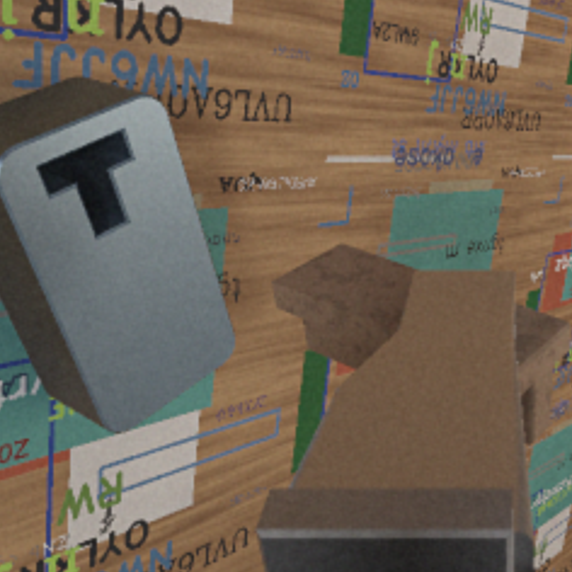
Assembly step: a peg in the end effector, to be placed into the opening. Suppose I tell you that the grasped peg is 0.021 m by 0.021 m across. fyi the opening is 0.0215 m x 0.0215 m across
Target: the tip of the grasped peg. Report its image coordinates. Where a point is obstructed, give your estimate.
(311, 301)
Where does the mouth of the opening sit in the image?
(98, 190)
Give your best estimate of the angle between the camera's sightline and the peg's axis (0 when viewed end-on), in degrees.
49
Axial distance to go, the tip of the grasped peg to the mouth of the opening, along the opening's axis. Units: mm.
55 mm
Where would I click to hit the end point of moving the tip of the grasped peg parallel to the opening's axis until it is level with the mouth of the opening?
(157, 239)
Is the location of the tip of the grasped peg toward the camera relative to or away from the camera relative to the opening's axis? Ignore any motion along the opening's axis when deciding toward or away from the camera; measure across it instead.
away
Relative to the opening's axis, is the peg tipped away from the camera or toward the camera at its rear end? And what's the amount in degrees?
0°
